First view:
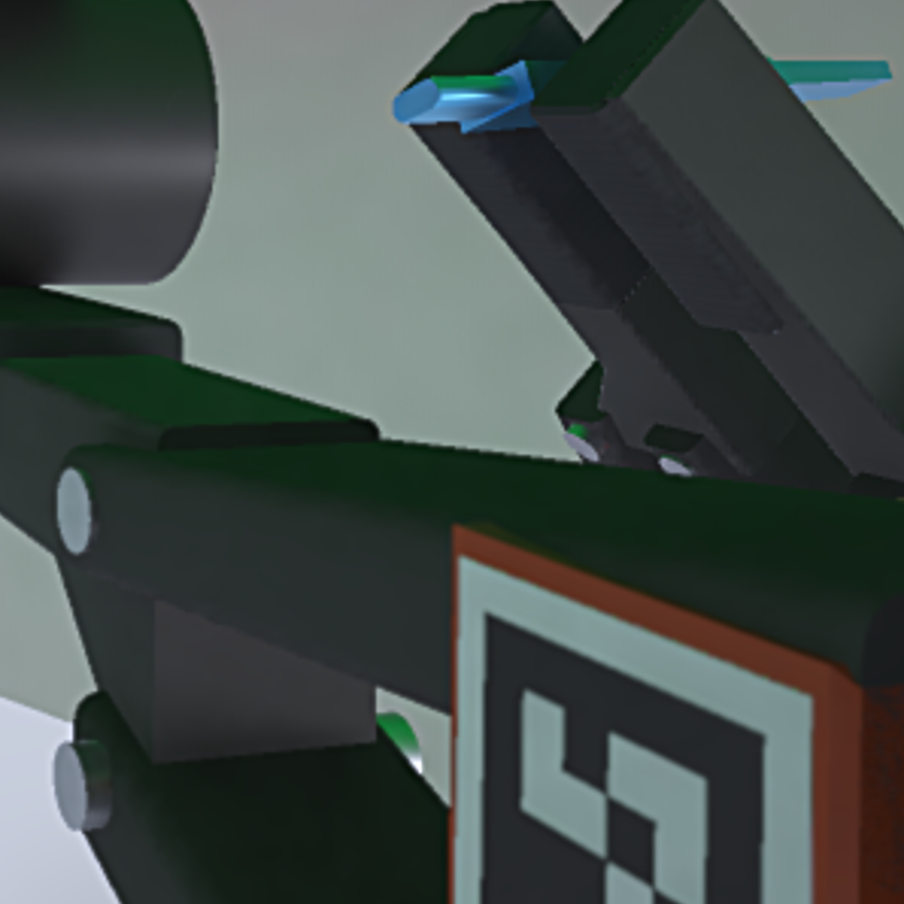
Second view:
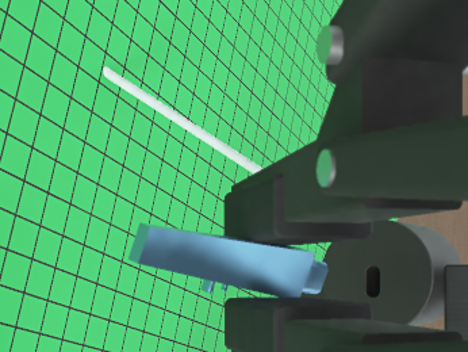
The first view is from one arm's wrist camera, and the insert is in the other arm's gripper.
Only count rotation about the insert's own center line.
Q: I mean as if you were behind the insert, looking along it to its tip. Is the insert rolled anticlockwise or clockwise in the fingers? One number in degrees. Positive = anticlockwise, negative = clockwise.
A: -19
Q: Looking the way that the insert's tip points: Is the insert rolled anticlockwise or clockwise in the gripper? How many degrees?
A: Clockwise, 19°
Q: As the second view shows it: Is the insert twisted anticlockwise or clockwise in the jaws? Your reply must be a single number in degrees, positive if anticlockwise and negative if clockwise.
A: -19
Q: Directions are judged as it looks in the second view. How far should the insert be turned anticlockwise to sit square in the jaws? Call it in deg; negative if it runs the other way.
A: +19
